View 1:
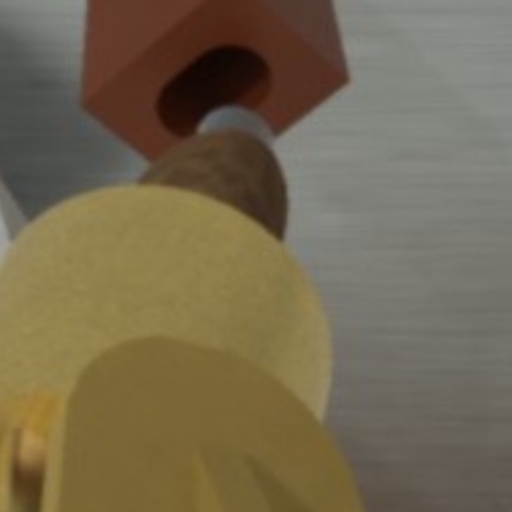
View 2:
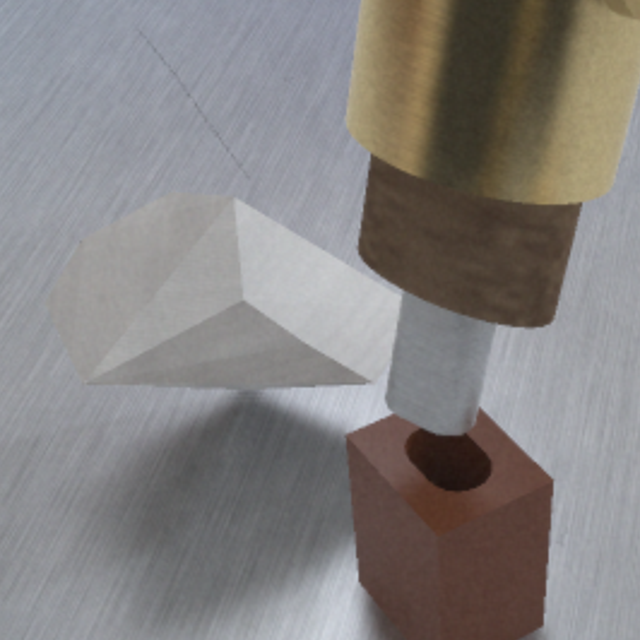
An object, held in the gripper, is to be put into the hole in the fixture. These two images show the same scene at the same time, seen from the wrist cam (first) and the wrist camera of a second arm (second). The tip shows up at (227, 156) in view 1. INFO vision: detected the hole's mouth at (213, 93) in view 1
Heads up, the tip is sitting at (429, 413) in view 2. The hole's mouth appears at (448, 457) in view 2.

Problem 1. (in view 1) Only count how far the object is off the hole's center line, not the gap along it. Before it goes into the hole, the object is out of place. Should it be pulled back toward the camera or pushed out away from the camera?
Pulled back
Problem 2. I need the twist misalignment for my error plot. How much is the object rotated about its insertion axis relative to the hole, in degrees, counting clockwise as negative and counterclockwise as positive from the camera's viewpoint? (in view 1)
23°
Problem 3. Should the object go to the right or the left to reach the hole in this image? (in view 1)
The left
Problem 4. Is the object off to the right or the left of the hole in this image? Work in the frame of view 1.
The right
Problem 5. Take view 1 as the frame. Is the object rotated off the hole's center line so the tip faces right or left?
Right
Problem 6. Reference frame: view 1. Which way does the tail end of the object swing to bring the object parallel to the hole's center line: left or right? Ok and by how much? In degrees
Right, 12°
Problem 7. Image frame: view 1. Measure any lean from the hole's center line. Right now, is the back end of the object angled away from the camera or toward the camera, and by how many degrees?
Toward the camera, 9 degrees
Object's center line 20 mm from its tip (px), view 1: (188, 254)
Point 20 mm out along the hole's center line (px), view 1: (222, 207)
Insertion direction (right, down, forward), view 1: [0.05, -0.56, 0.83]
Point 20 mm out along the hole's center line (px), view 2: (446, 340)
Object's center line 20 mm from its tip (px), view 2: (456, 271)
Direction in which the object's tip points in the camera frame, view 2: [-0.19, 0.78, 0.60]
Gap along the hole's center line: 8.5 mm
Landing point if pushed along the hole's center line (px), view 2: (430, 460)
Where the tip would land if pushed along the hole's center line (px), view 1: (223, 110)
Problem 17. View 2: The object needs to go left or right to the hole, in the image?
Right
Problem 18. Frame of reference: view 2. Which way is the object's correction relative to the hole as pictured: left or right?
Right
